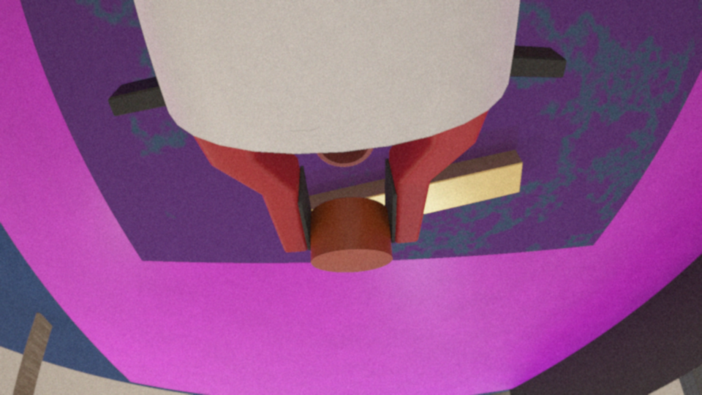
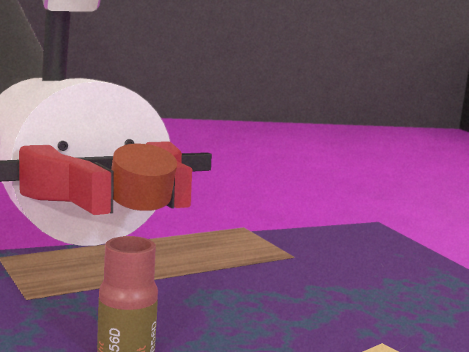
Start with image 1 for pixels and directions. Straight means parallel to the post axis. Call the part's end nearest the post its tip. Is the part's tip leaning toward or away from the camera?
It's leaning toward the camera.
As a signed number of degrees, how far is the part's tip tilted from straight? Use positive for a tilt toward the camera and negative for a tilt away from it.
+17°
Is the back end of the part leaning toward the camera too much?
No
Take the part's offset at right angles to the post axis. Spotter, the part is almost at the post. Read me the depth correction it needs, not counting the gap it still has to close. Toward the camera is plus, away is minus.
+9 mm
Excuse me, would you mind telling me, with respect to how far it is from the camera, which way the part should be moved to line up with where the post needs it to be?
Nearer the camera
